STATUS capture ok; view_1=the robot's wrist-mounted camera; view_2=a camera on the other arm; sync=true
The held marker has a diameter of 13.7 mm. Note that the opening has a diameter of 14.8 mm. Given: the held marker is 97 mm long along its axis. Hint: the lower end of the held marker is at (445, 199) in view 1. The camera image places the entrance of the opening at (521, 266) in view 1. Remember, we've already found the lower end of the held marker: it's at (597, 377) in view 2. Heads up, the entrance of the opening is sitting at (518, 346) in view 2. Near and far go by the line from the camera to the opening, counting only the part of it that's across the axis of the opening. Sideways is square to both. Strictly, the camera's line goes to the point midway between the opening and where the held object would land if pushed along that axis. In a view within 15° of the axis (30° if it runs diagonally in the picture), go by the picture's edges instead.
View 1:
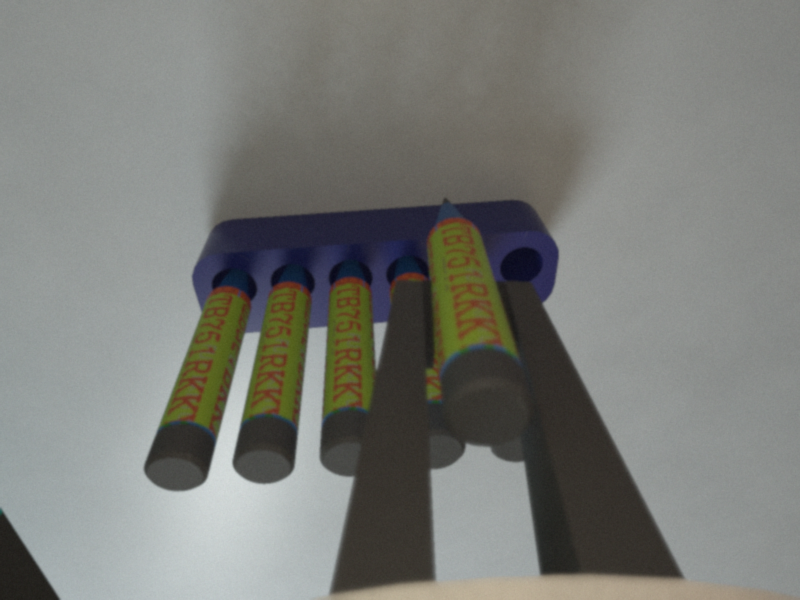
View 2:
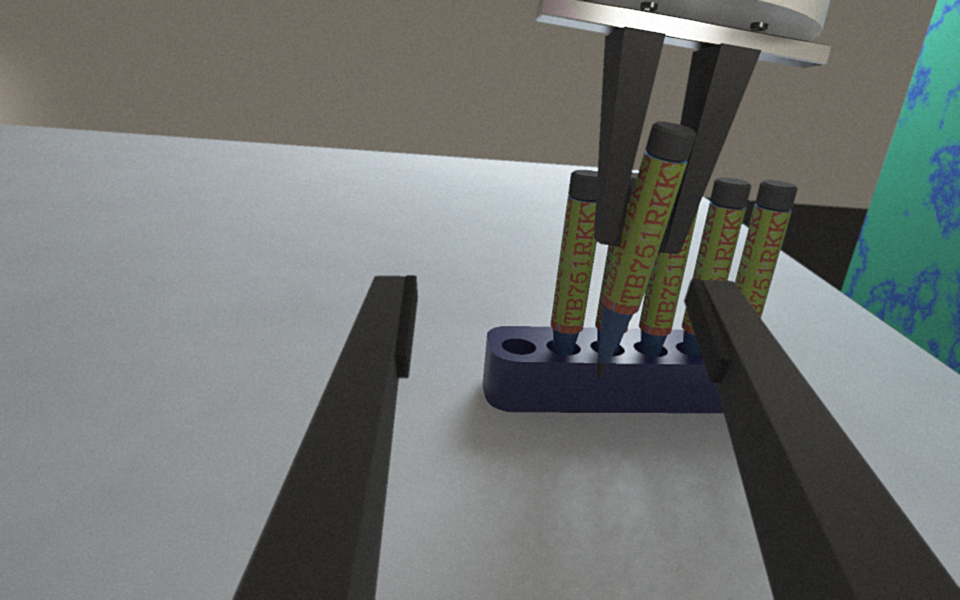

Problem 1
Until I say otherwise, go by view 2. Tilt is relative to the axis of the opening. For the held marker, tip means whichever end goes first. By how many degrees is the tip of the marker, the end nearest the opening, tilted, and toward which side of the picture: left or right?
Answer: 6° to the left
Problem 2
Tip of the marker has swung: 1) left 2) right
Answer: 1
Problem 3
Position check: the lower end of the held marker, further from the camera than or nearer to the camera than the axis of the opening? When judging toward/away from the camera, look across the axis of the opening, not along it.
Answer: Nearer
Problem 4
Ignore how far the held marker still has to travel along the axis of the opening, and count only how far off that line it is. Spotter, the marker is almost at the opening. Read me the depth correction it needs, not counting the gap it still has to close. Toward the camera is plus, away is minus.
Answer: -18 mm
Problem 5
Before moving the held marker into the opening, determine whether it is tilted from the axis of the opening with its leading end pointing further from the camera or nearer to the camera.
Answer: Further
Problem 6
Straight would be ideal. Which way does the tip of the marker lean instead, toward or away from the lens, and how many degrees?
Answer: Away from the lens, 4°
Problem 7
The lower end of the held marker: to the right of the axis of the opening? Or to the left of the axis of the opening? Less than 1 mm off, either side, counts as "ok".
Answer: Right
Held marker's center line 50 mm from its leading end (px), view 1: (460, 275)
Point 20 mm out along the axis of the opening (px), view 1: (538, 300)
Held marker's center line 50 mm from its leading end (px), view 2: (633, 260)
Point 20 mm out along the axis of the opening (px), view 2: (523, 302)
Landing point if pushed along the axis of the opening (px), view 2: (597, 380)
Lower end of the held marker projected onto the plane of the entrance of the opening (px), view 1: (445, 198)
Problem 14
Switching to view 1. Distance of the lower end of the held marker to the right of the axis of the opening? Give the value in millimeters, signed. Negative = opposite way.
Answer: -14
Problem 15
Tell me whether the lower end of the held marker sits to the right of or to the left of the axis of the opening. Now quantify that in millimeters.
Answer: Left, 14 mm
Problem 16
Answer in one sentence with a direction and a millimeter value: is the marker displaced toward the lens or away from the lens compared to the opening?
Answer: It is displaced 35 mm toward the lens.
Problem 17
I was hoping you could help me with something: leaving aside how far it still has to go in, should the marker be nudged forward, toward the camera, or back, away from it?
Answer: back
